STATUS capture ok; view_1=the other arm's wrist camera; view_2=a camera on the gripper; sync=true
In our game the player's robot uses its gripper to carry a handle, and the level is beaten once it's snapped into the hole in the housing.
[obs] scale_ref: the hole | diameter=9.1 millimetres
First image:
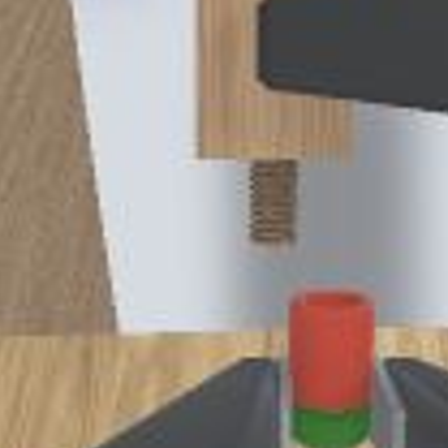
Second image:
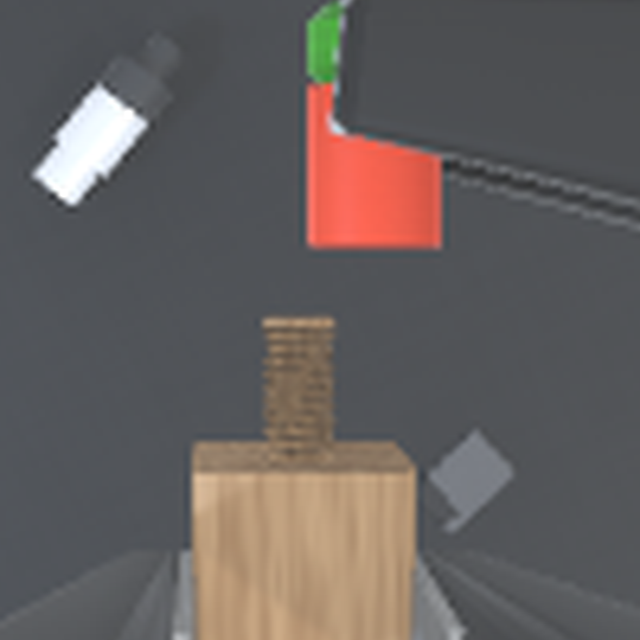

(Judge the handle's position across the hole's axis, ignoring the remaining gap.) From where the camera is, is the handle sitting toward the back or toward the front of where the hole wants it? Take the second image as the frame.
back
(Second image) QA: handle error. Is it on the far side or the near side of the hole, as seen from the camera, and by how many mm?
Far side, 8 mm
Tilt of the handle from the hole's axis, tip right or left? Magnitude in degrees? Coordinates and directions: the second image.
0 deg
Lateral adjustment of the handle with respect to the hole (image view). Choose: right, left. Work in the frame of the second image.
Right
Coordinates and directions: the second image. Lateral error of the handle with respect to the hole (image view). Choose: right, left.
Left
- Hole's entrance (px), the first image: (332, 300)
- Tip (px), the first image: (274, 241)
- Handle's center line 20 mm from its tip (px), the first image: (273, 117)
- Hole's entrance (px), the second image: (375, 245)
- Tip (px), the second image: (299, 318)
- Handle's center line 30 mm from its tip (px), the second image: (299, 593)
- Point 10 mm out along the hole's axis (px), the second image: (375, 345)
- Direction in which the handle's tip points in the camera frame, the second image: [-0.01, -0.97, -0.23]
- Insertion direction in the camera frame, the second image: [-0.01, -0.97, -0.23]
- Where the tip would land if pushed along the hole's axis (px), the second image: (299, 244)
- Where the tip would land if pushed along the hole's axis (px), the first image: (274, 288)
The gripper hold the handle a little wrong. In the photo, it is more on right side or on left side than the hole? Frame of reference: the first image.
Left side
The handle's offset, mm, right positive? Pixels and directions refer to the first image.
-9 mm
